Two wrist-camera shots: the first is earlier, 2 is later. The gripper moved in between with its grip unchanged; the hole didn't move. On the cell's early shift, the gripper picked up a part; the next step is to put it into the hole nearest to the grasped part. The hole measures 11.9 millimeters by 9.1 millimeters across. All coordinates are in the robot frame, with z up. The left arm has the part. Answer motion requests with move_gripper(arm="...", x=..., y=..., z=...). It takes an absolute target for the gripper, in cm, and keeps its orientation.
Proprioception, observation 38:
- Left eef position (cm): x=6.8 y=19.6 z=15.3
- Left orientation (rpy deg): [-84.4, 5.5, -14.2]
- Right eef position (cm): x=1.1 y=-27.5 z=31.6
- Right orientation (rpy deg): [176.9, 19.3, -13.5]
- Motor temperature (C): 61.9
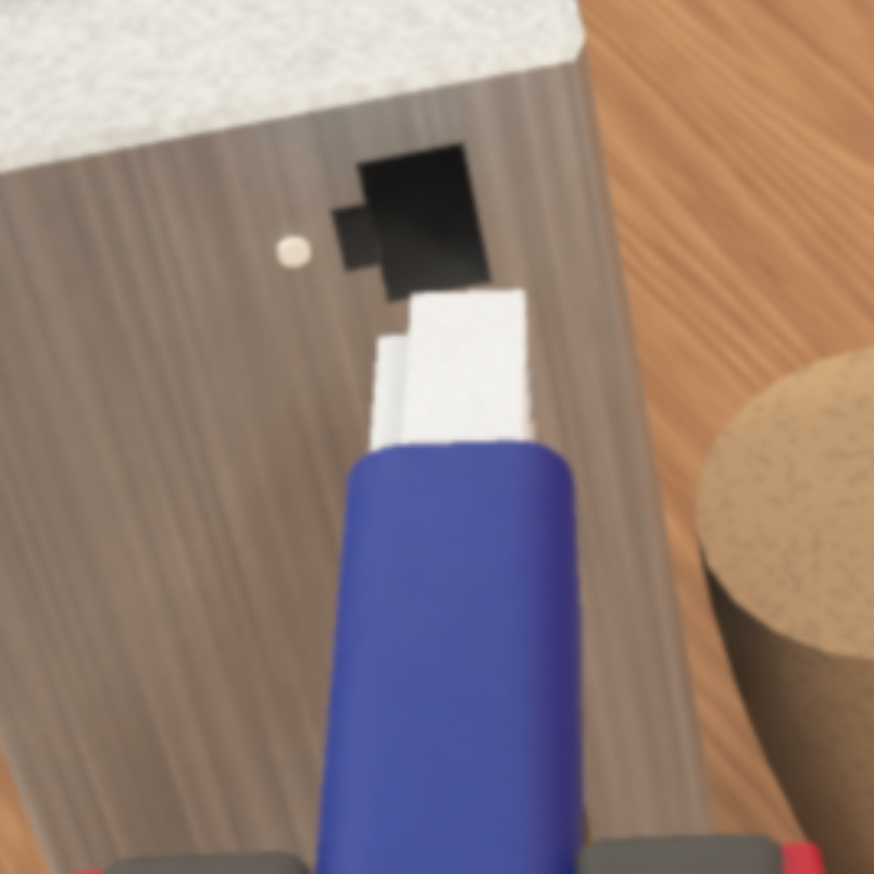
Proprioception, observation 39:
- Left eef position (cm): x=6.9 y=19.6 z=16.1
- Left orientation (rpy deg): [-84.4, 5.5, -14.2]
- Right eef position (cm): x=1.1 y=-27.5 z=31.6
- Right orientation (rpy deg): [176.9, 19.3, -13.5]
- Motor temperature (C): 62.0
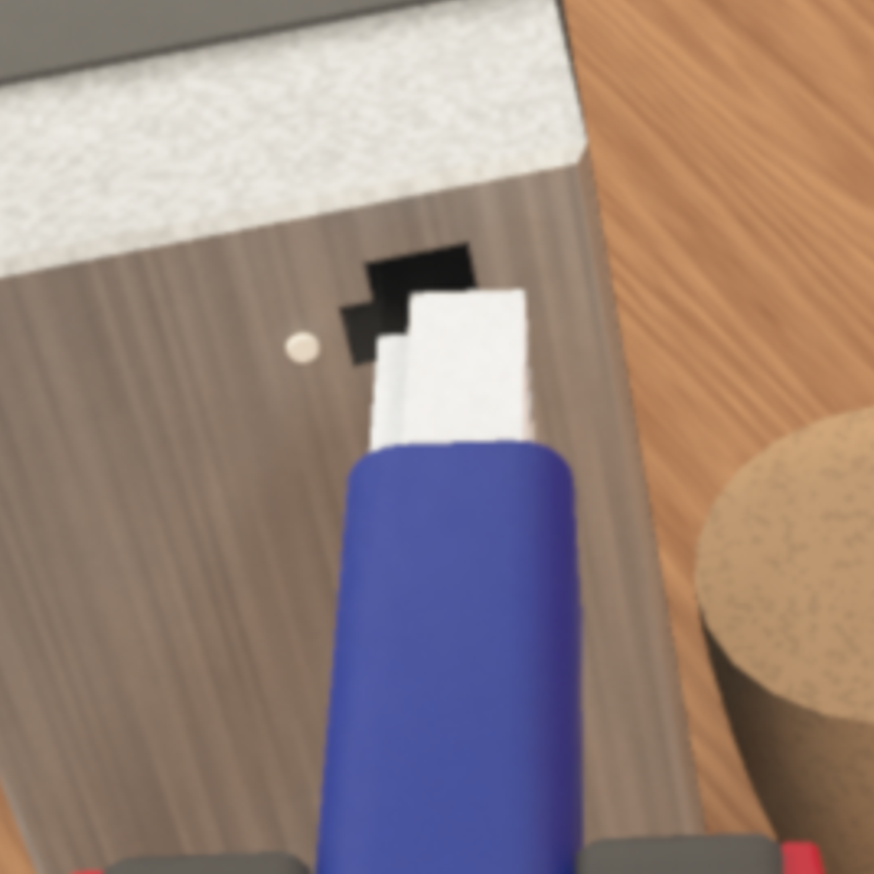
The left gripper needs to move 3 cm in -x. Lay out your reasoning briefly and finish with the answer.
Now at x=6.9 y=19.6 z=16.1
Move by x=-3.0 y=0.0 z=0.0
x: 6.9 - 3.0 = 3.9
y: 19.6 + 0.0 = 19.6
z: 16.1 + 0.0 = 16.1
Answer: move_gripper(arm="left", x=3.9, y=19.6, z=16.1)
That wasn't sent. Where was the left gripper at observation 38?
x=6.8 y=19.6 z=15.3
